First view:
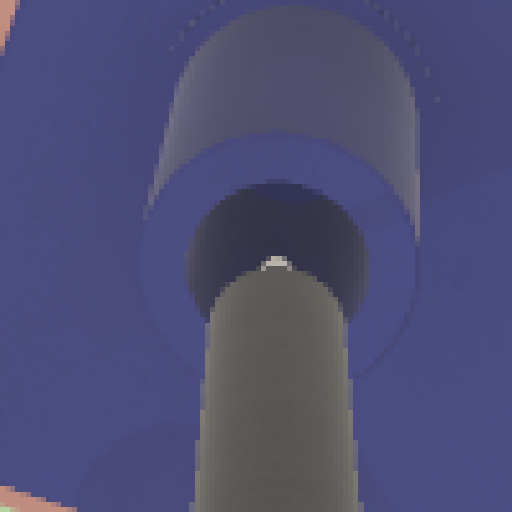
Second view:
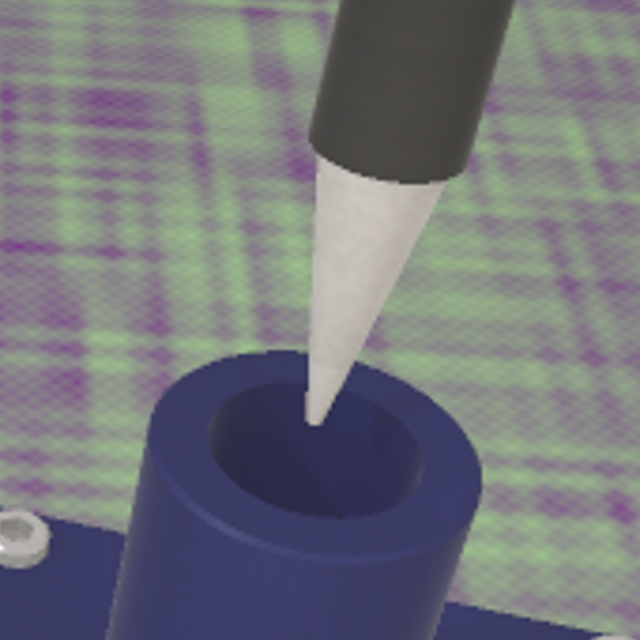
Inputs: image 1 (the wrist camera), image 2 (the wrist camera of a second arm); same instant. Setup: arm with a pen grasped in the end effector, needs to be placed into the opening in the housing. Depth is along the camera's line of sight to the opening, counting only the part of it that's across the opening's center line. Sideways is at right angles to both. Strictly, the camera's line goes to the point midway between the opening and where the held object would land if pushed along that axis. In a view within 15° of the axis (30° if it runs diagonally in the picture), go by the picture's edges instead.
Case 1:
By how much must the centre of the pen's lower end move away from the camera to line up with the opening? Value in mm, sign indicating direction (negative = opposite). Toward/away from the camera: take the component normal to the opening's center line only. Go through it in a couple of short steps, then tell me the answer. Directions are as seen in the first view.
The first view: leading end at [276, 261], opening at [278, 269]
The second view: leading end at [314, 421], opening at [314, 447]
Let g be the gap along the axis, d the offset away from the first view's camera, and s the offset to the right in the first view
s ≈ -0.2 mm
In the first view it looks -0.6 mm out along the axis: 0.34 g + 0.94 d = -0.6
In the second view it looks 1.8 mm out along the axis: 0.79 g - 0.59 d + 0.18 s = 1.8
Solving: g = 1.5 mm, d = -1.2 mm
Answer: 1.2

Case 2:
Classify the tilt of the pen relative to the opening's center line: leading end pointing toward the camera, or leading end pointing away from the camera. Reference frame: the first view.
Away
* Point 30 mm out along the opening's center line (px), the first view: [262, 410]
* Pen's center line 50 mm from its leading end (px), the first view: [276, 457]
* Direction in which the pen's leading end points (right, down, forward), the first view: [0.00, -0.21, 0.98]
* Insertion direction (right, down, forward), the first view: [0.04, -0.30, 0.95]
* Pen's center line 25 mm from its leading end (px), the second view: [402, 91]
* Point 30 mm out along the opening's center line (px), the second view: [417, 66]
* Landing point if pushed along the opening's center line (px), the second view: [310, 436]
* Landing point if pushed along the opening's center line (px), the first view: [277, 255]

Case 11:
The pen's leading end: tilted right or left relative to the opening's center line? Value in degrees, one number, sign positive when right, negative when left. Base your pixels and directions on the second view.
0
